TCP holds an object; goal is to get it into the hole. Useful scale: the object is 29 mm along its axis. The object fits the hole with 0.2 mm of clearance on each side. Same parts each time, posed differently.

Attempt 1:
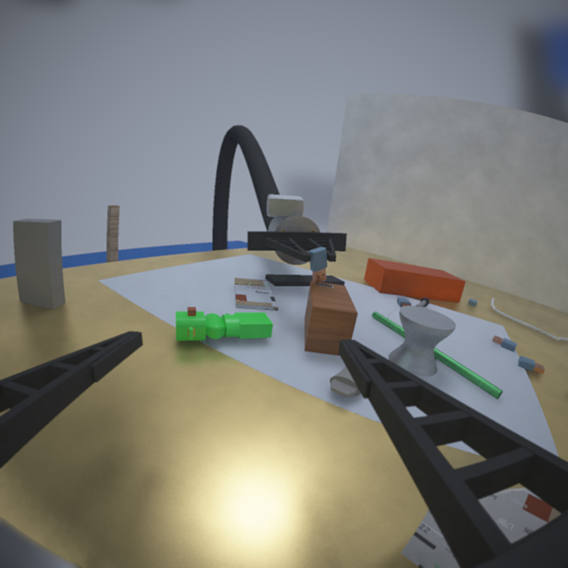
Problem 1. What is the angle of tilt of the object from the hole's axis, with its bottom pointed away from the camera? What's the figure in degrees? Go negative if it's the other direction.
12
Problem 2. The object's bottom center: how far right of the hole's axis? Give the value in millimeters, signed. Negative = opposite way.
-5
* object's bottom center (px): (319, 281)
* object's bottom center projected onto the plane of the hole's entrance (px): (319, 283)
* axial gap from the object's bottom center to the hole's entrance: 2 mm

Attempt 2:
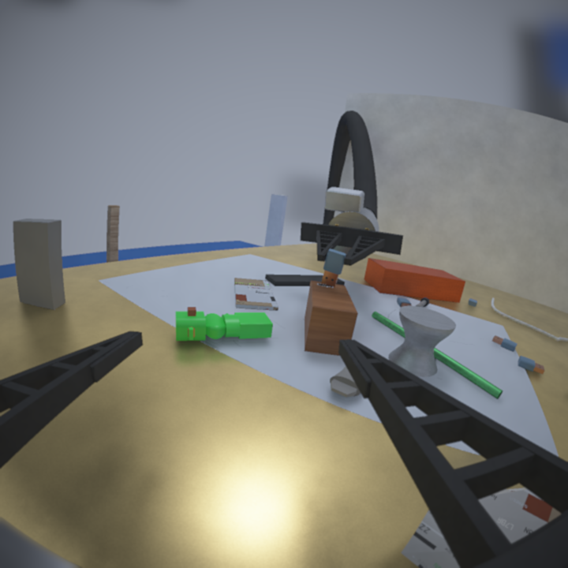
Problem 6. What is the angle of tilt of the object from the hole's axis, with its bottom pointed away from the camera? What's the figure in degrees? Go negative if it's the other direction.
6
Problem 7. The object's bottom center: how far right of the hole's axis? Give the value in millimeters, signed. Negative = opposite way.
2
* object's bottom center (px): (328, 284)
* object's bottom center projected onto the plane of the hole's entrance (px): (327, 287)
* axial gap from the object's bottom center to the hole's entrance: 3 mm

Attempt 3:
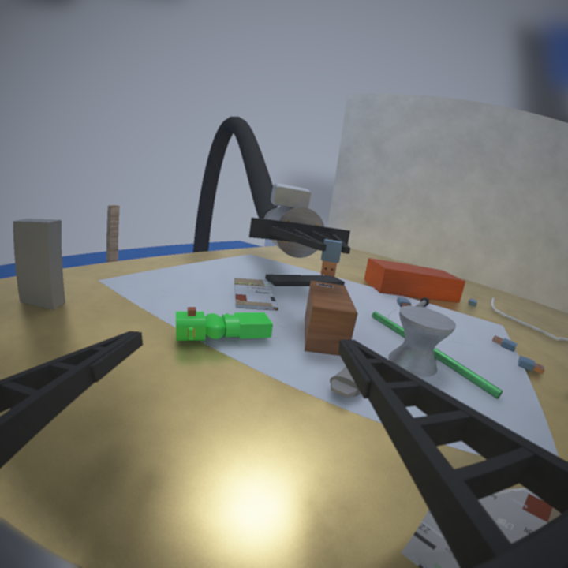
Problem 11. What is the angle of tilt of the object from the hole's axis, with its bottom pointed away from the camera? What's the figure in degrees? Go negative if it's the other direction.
0
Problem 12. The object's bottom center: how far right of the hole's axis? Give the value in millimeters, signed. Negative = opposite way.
0
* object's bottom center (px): (327, 275)
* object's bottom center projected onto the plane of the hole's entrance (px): (325, 286)
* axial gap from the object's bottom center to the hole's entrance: 11 mm

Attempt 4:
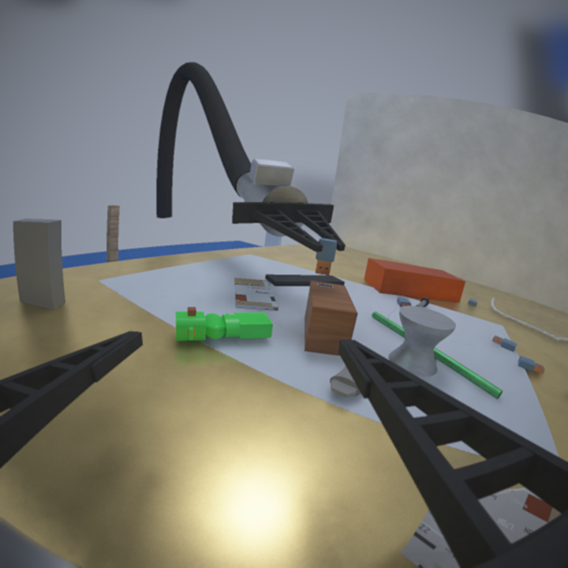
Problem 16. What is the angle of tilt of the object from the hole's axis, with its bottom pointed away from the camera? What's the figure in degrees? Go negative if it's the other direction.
3
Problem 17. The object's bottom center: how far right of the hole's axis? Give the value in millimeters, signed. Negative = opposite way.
-4
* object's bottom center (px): (322, 273)
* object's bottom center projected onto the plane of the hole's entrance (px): (319, 286)
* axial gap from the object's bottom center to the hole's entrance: 11 mm

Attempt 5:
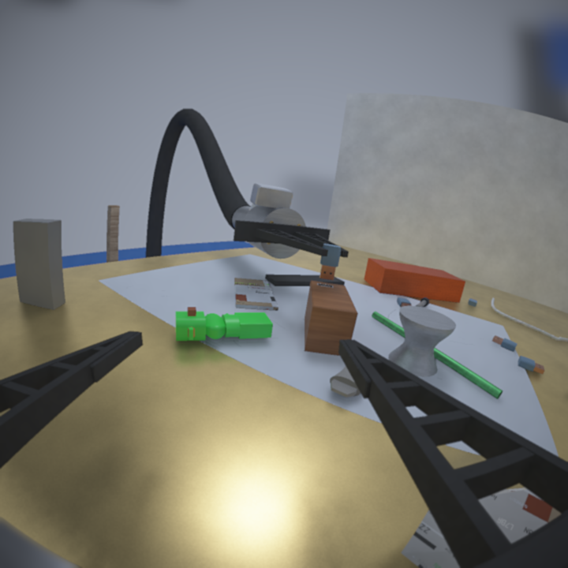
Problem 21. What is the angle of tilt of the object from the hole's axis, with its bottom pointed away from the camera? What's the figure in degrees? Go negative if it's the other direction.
0
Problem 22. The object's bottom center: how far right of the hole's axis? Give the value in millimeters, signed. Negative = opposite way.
0
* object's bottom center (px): (326, 278)
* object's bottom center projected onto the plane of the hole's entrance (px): (325, 285)
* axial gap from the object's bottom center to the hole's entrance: 6 mm
